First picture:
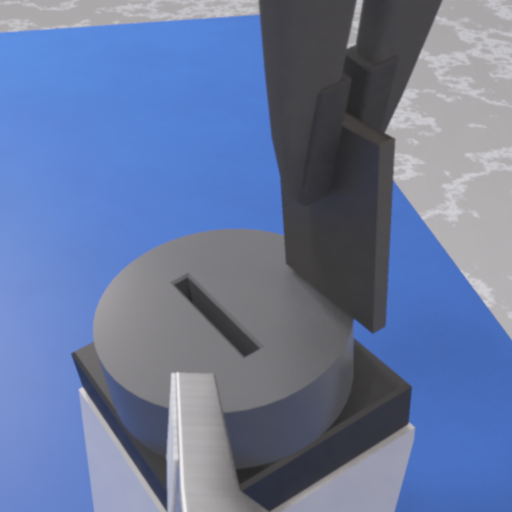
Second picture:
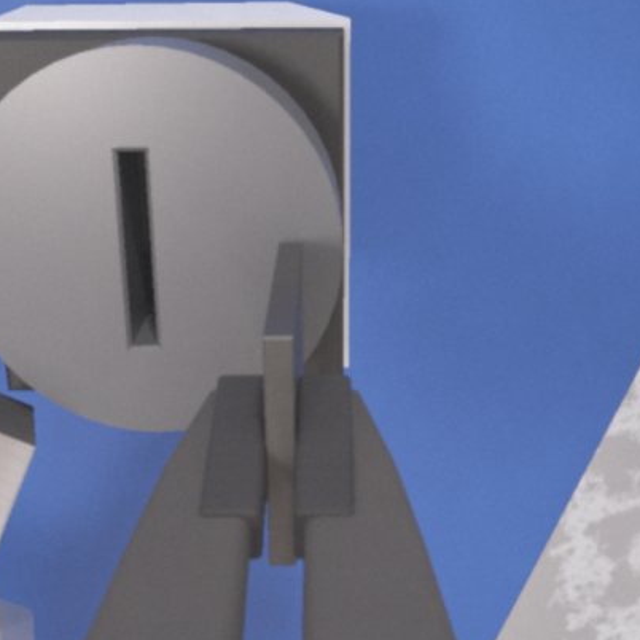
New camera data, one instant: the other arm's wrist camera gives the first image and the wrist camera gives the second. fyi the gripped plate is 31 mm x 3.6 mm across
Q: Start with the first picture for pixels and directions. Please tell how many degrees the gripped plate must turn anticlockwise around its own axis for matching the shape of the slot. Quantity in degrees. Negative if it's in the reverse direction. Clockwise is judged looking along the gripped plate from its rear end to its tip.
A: 0
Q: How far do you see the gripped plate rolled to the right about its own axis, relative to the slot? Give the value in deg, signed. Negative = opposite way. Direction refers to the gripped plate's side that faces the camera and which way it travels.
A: 0
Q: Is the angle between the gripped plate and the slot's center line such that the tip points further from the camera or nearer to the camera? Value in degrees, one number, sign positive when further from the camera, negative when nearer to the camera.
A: 0
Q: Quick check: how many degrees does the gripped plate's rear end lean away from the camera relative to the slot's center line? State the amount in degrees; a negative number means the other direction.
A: 0
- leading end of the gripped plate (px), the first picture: (332, 293)
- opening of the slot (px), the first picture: (214, 312)
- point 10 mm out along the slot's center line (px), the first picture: (209, 281)
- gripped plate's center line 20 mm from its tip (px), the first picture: (331, 226)
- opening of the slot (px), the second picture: (137, 253)
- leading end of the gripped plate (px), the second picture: (292, 336)
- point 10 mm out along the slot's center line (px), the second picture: (127, 268)
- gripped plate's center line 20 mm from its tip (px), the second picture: (288, 378)
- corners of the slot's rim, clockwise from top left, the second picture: (116, 152), (144, 152), (157, 347), (131, 347)
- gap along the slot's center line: 1.3 mm
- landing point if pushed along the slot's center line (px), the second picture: (292, 333)
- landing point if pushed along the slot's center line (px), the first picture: (332, 297)
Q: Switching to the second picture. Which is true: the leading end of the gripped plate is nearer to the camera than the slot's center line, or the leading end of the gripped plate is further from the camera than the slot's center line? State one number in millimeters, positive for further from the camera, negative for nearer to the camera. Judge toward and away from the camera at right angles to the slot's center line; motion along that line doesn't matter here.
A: 4.2
